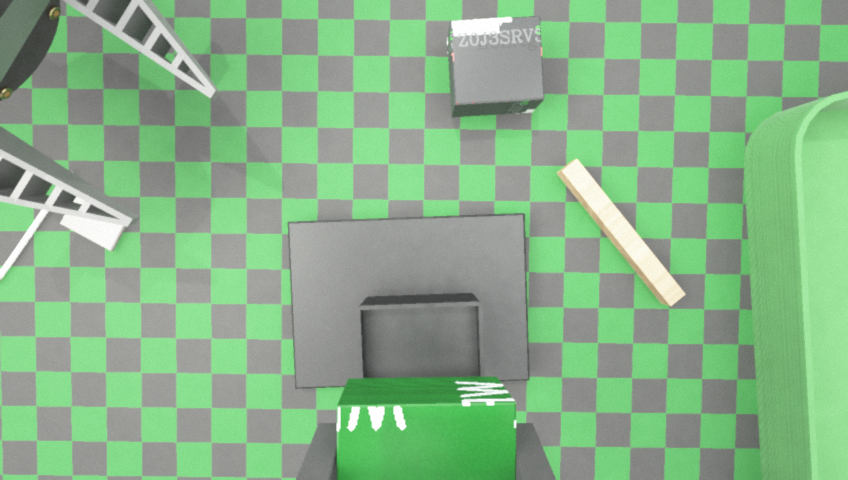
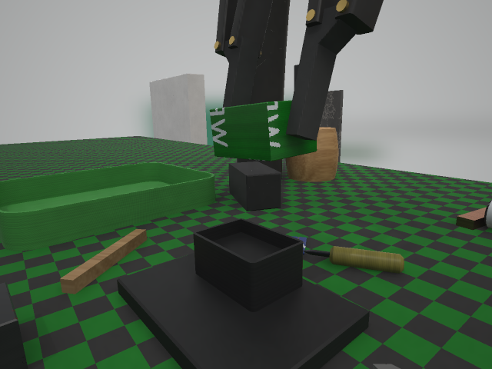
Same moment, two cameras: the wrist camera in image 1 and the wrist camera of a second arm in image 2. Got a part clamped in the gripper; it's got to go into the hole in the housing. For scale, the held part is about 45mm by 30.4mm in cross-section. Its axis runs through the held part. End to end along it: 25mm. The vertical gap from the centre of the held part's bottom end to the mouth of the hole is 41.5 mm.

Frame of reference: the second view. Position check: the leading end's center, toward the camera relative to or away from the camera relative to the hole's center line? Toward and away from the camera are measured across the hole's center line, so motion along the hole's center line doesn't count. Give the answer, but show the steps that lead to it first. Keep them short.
The second view: leading end at [263, 154], hole at [245, 236]
The first view: leading end at [422, 427], hole at [420, 347]
Let g be the gap along the axis, d the offset away from the second view's camera, and s the offset to the right in the second view
s ≈ 9.6 mm
In the second view it looks 41.8 mm out along the axis: 0.93 g + 0.38 d - 0.01 s = 41.8
In the first view it looks 1.3 mm across the axis (right is positive): 0.79 d - 0.62 s = 1.3
Solving: g = 41.3 mm, d = 9.2 mm
So: away

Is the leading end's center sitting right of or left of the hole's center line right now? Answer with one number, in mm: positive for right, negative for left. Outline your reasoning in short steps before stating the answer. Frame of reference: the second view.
Leading end at [263, 154], hole at [245, 236]
Gap along the axis ≈ 41.5 mm
Pushed straight in, it lands at [263, 230]
Its miss has a component of 18.1 px right
Scale that way ≈ 1.89 px/mm
Offset = 18.1 / 1.89 = 9.6 mm
So: 9.6

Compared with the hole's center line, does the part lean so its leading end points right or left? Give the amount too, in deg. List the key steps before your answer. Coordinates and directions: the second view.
Leading end at [263, 154]
20 mm back along its center line: [260, 114]
If it were straight, that would be at [262, 114]
The difference has a component of 2.8 px left
At about 2.0 px/mm, that's 2.8 / 2.0 = 1.4 mm
Its tail end leans asin(1.4 / 20) = 4° that way, so its leading end points right
So: 4° right

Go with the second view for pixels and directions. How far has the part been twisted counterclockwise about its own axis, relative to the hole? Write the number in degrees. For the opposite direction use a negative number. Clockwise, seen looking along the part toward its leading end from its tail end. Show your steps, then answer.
Across its leading end, its midline runs from [240, 158] to [283, 150]
Matched to the hole, that would run from [241, 158] to [282, 150]
So it's rolled about 2° clockwise
So: -2
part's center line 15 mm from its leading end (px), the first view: [425, 448]
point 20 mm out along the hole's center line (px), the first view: [420, 363]
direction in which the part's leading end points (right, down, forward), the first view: [-0.05, 0.02, 1.00]
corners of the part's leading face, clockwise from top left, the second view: [215, 156], [257, 149], [315, 151], [271, 161]
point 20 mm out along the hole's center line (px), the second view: [244, 199]
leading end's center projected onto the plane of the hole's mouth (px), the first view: [423, 381]
